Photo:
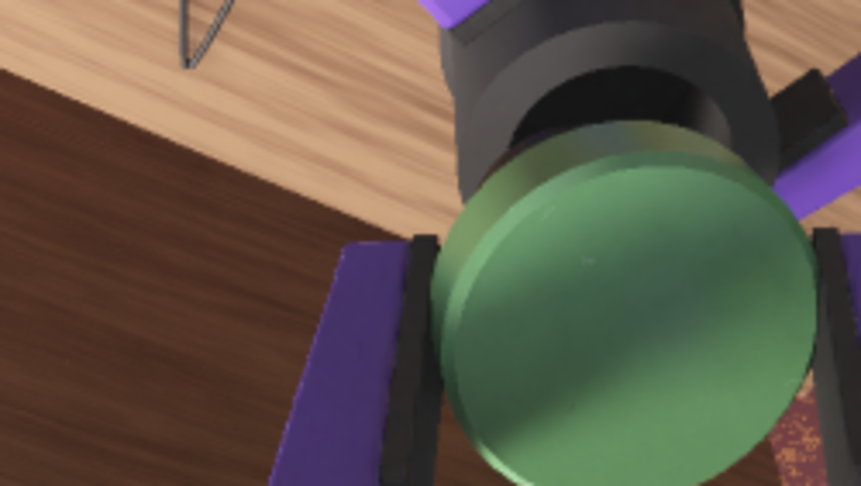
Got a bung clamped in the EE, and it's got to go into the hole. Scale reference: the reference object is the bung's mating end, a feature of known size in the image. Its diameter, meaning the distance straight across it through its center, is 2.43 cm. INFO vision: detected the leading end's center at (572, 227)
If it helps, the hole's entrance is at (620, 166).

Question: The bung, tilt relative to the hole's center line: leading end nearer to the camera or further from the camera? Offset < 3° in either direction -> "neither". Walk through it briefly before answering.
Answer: Leading end at (572, 227)
20 mm back along its center line: (624, 315)
If it were straight, that would be at (593, 359)
The difference has a component of 32.5 px nearer to the camera
At about 8.5 px/mm, that's 32.5 / 8.5 = 3.8 mm
Its tail end leans asin(3.8 / 20) = 11° that way, so its leading end points further from the camera
Final answer: further

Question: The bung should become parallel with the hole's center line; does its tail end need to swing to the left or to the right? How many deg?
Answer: left, 10°

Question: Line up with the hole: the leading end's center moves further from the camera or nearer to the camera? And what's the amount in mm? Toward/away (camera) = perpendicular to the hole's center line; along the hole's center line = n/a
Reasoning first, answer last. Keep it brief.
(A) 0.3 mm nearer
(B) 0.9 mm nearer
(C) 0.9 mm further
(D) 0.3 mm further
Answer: Leading end at (572, 227), hole at (620, 166)
Gap along the axis ≈ 10.5 mm
Pushed straight in, it lands at (563, 170)
Its miss has a component of 6.7 px nearer to the camera
Scale that way ≈ 7.76 px/mm
Offset = 6.7 / 7.76 = 0.9 mm
Final answer: C

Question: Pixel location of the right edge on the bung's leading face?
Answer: (675, 200)

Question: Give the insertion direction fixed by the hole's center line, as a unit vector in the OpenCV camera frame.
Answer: [-0.13, -0.59, 0.80]

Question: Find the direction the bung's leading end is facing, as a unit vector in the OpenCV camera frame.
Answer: [-0.27, -0.39, 0.88]

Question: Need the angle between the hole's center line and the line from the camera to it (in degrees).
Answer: 34°

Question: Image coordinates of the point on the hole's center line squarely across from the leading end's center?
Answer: (632, 223)
